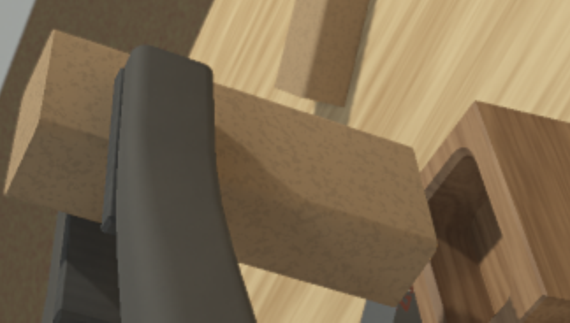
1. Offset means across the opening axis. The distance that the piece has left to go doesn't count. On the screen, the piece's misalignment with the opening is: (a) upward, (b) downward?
(a) upward

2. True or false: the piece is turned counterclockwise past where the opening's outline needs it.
True

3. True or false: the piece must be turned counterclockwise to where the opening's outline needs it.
False

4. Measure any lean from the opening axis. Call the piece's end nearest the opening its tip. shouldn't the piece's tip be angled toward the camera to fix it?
no

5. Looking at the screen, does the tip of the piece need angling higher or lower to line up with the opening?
Higher

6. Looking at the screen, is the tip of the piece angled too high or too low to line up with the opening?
Too low

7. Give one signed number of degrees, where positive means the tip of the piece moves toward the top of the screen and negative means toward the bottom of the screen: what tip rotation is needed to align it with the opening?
6

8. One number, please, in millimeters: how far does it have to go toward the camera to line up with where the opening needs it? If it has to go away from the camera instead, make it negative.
-2 mm

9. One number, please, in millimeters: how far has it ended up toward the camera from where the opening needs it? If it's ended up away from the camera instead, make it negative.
+2 mm
